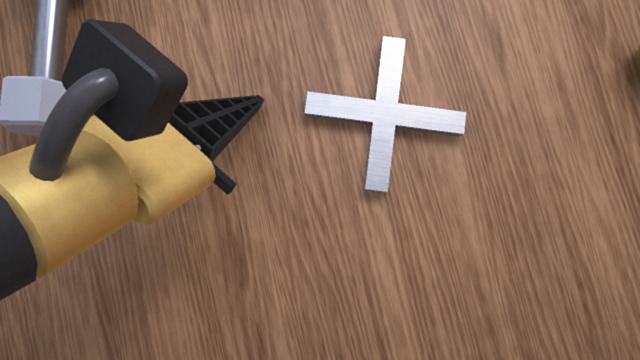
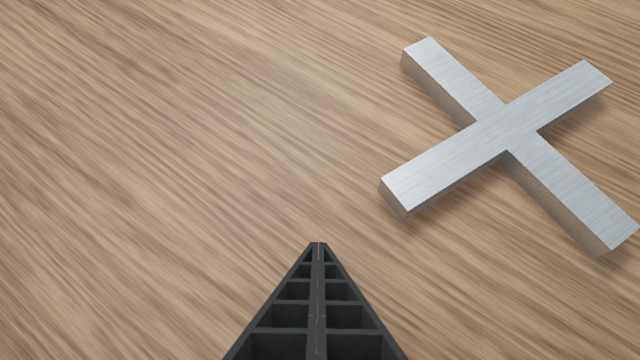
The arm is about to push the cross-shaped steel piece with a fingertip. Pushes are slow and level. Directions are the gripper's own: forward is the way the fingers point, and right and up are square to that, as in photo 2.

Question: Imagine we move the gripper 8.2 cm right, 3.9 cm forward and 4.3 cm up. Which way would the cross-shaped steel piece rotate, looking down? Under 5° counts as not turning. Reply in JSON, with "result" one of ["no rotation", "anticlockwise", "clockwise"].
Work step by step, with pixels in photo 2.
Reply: The push goes from (318, 254) to (480, 148).
In photo 2, it goes mostly right.
The center of mass is at (501, 133).
The push's line passes through the center of mass.
Pushing right, through the center of mass, slides it with almost no turn.
Answer: {"result": "no rotation"}

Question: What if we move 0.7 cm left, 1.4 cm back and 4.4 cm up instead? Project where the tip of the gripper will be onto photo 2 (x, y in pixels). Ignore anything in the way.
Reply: (301, 163)

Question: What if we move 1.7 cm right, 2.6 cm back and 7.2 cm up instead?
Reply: (373, 85)
